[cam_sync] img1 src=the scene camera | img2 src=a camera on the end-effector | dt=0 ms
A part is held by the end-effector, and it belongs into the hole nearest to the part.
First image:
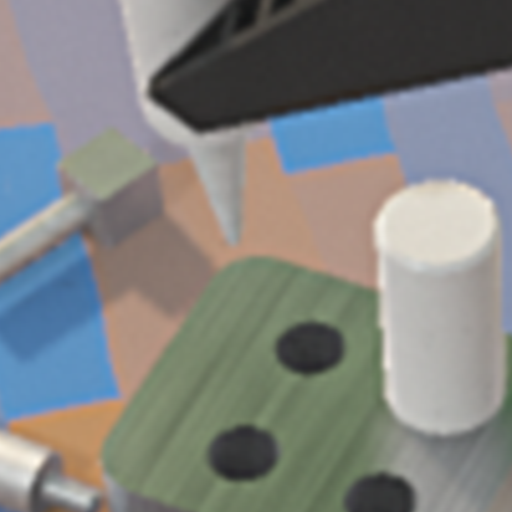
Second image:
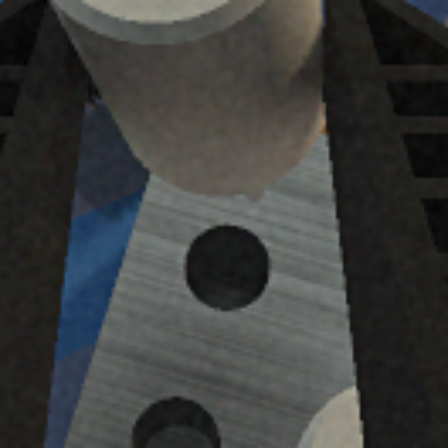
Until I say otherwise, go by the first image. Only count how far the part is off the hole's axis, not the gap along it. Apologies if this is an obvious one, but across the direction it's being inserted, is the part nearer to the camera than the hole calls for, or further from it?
further
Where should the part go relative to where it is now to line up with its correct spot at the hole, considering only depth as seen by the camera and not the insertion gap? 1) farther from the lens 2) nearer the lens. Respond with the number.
2
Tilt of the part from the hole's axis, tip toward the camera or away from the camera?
away
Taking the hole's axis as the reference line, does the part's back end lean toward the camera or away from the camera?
toward
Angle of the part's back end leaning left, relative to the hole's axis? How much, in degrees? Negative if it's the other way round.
+2.1
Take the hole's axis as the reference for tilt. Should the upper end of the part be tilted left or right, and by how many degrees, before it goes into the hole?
Right, 2.1 degrees
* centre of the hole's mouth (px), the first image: (243, 453)
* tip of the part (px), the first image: (234, 238)
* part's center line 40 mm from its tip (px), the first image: (201, 52)
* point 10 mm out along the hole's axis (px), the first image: (238, 410)
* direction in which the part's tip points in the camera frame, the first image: [0.07, 0.54, 0.84]
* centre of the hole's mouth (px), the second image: (227, 267)
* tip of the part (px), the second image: (254, 191)
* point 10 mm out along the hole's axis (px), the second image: (228, 250)
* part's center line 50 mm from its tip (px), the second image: (196, 10)
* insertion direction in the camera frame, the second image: [0.00, 0.34, 0.94]
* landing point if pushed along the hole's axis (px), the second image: (244, 280)
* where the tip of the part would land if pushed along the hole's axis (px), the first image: (257, 443)
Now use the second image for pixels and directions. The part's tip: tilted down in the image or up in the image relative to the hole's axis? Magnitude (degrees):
down, 0.4°
